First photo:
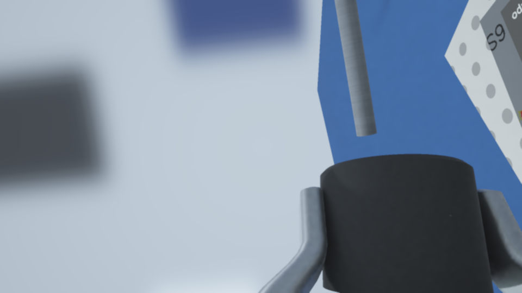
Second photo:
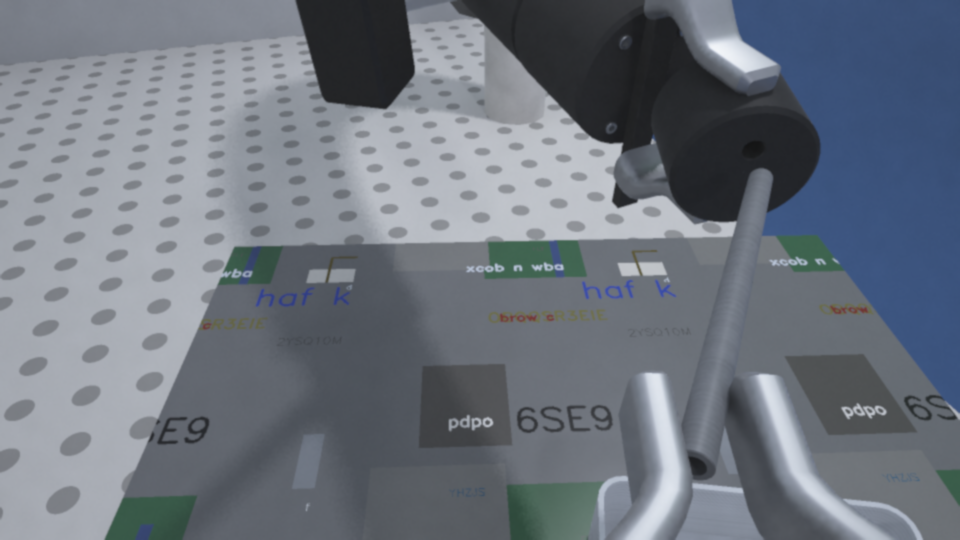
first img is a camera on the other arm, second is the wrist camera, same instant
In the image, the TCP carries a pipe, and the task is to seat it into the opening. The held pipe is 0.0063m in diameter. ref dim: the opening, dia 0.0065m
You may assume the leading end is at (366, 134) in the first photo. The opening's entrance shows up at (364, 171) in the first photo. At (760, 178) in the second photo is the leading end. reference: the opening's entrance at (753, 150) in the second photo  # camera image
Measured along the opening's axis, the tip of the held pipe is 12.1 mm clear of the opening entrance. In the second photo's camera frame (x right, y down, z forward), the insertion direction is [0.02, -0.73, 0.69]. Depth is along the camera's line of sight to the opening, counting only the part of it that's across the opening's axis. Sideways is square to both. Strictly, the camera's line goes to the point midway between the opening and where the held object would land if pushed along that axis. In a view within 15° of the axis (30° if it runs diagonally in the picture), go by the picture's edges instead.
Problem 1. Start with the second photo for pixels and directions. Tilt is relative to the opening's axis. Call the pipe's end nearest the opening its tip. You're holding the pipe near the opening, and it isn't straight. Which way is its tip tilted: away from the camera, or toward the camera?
away
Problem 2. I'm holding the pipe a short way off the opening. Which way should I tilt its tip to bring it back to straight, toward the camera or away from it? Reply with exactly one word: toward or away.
toward
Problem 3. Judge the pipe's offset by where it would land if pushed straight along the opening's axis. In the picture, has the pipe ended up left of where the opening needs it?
Yes
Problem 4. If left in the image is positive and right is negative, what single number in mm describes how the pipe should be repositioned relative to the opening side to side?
-1.6 mm
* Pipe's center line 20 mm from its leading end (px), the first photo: (356, 72)
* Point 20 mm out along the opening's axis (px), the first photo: (360, 112)
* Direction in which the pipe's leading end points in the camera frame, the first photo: [0.20, 0.97, 0.13]
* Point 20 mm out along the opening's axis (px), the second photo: (774, 193)
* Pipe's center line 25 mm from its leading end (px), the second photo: (751, 218)
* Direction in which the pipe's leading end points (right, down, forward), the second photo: [0.43, -0.51, 0.74]
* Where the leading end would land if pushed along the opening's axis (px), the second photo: (748, 153)
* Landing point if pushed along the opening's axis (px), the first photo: (369, 170)
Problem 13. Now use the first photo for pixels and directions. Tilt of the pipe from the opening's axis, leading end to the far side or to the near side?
Far side
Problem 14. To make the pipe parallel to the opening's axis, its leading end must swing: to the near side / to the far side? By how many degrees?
27° to the near side
